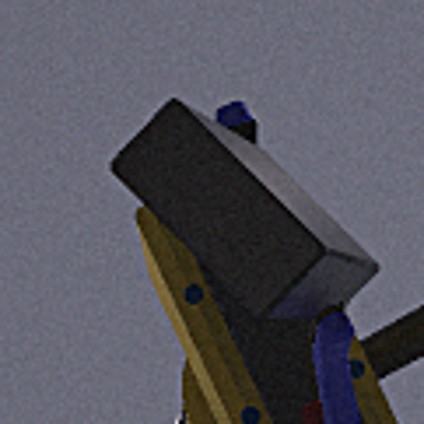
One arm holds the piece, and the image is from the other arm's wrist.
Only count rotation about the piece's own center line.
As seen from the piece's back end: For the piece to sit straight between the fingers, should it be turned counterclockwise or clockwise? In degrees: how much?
Counterclockwise, 18°
